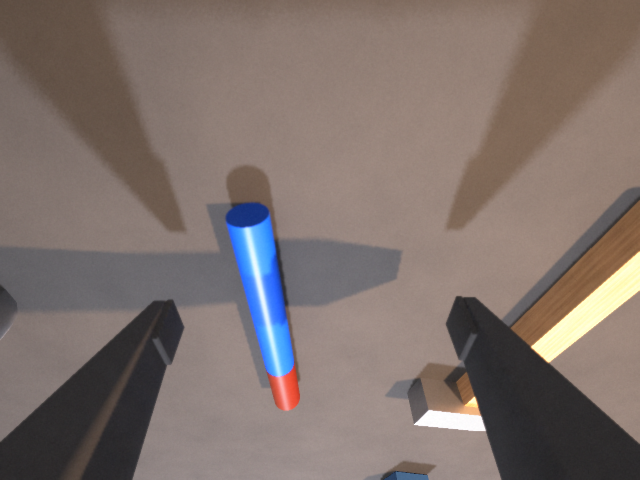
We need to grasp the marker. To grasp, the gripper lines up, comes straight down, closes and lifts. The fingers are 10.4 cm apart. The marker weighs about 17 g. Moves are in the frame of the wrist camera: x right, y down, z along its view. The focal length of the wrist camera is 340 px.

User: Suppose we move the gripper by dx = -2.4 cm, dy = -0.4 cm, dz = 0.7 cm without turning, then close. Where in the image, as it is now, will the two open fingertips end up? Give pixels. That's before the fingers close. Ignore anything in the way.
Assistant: (127, 300) and (384, 297)

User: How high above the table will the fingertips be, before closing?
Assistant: 1.9 cm

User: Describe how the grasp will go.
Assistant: The fingers miss it, and close on air.

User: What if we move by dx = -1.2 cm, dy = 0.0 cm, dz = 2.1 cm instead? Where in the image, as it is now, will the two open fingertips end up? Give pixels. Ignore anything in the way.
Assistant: (172, 303) and (405, 300)

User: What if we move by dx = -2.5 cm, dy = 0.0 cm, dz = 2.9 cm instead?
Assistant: (152, 300) and (374, 297)

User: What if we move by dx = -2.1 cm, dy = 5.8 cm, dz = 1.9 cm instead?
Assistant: (148, 435) and (385, 431)

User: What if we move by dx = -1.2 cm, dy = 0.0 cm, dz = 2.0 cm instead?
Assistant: (170, 303) and (405, 300)

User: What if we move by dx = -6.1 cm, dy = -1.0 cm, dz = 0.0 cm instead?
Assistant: (20, 287) and (293, 284)

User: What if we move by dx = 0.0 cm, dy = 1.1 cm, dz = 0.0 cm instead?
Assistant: (179, 341) and (450, 337)

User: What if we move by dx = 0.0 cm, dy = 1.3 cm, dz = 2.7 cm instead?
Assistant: (203, 328) and (428, 325)
